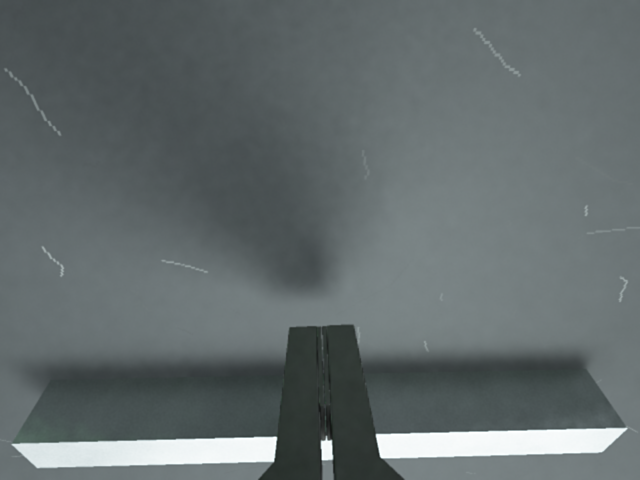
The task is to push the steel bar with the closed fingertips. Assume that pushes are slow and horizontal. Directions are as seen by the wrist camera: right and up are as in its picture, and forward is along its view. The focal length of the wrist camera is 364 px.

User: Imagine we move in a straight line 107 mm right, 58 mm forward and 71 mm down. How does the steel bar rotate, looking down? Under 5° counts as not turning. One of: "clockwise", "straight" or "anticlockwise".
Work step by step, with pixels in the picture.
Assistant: The push goes from (322, 345) to (546, 459).
In the picture, it goes mostly right.
The center of mass is at (325, 415). Projected to the push's height, it's at (326, 436).
The push's line passes above the center of mass.
Pushing right, above the center of mass, turns it clockwise.
Answer: clockwise

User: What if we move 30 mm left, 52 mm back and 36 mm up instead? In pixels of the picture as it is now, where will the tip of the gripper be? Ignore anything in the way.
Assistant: (154, 226)

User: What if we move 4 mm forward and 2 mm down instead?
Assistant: (322, 349)

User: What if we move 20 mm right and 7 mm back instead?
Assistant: (390, 352)

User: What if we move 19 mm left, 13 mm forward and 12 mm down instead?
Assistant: (267, 369)

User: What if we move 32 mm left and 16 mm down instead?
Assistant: (221, 396)
